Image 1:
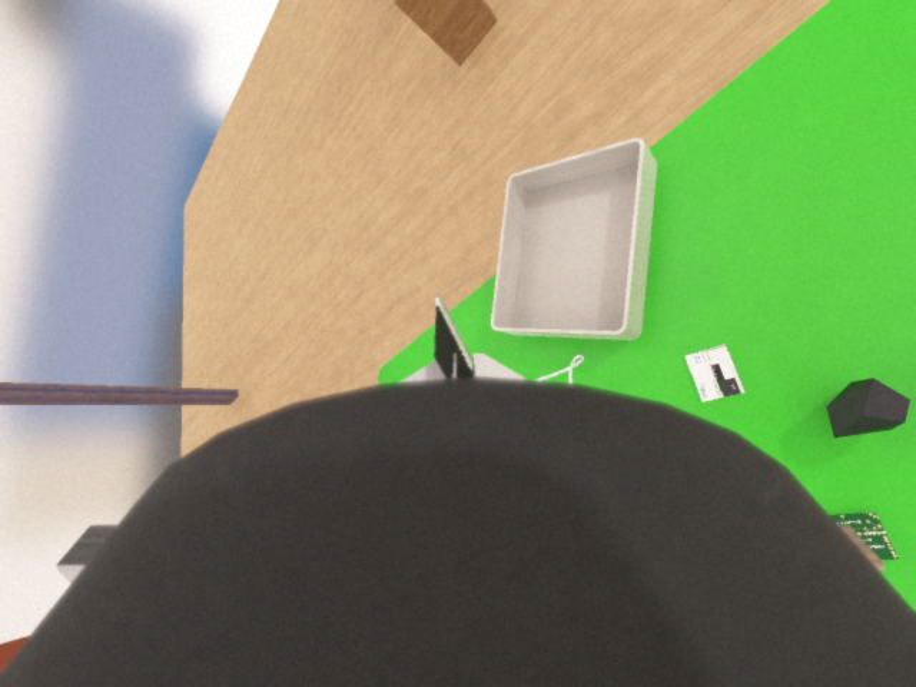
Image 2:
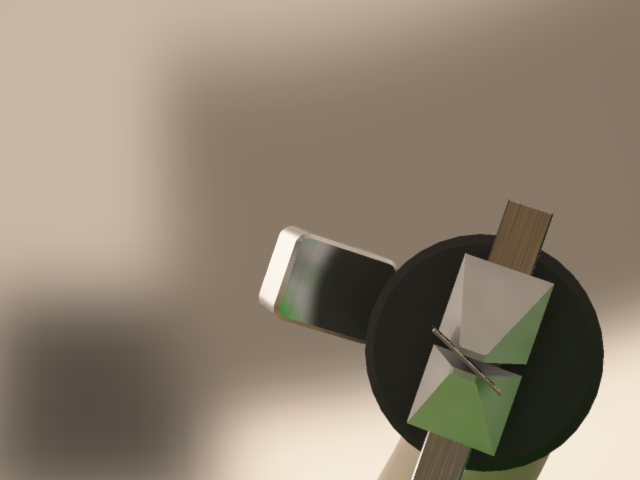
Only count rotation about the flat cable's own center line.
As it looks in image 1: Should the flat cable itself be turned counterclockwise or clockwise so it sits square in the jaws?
Clockwise
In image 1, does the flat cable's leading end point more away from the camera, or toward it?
Away
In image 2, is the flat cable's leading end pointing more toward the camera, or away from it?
Toward
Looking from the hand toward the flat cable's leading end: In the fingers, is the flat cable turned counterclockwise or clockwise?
Counterclockwise
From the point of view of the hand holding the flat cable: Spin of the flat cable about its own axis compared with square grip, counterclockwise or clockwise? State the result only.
Counterclockwise
